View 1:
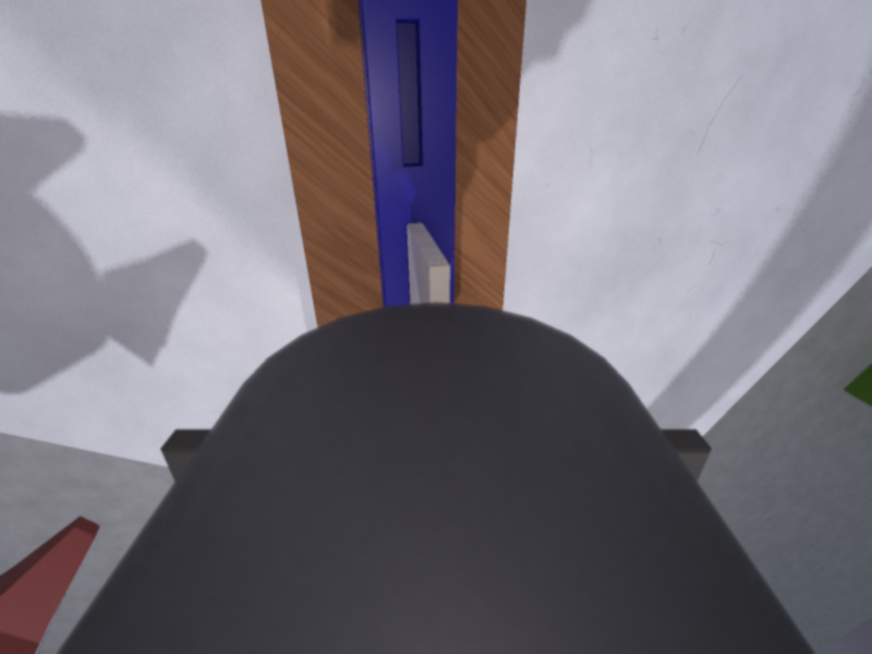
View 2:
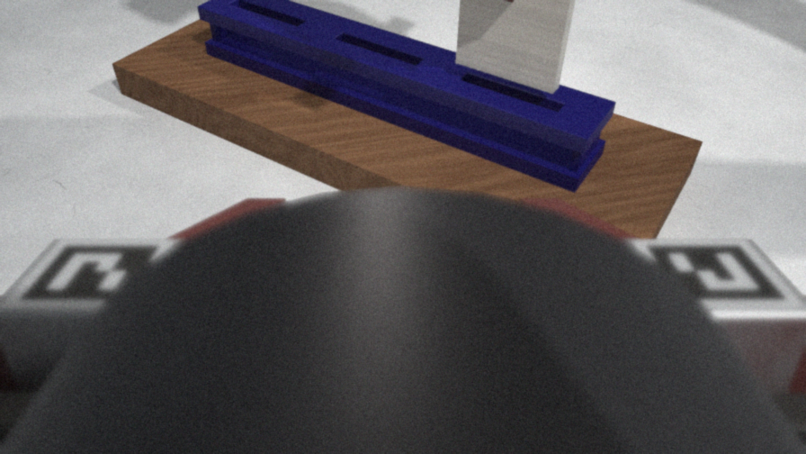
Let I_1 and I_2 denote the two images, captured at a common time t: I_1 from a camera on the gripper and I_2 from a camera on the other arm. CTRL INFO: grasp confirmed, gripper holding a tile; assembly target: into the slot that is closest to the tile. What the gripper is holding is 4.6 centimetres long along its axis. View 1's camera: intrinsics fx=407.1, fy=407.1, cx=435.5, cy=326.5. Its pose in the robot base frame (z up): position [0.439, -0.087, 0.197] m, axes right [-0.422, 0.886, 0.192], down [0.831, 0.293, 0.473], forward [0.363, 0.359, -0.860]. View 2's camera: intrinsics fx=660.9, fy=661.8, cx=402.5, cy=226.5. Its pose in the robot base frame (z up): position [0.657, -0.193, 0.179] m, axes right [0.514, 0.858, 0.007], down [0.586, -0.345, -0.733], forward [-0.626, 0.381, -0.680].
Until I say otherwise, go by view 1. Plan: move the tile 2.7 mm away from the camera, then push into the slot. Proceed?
Yes. It's already straight, so go ahead.

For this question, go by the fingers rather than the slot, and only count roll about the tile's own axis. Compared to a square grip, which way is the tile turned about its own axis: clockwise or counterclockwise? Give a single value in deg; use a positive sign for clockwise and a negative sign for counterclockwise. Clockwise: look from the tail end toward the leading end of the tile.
-1
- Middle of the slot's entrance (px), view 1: (417,275)
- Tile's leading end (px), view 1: (416,275)
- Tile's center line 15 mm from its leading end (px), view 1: (422,291)
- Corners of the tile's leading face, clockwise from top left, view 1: (406,223), (422,222), (424,321), (411,323)
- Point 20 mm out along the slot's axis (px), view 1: (425,294)
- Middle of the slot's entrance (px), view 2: (510,91)
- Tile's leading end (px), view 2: (505,75)
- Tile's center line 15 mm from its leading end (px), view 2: (510,38)
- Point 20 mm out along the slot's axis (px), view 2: (517,43)
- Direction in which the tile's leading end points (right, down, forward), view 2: [-0.01, 0.73, 0.68]
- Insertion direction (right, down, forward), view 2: [-0.01, 0.73, 0.68]
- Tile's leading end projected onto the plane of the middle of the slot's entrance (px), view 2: (503,90)
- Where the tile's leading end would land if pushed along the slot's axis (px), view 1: (413,269)
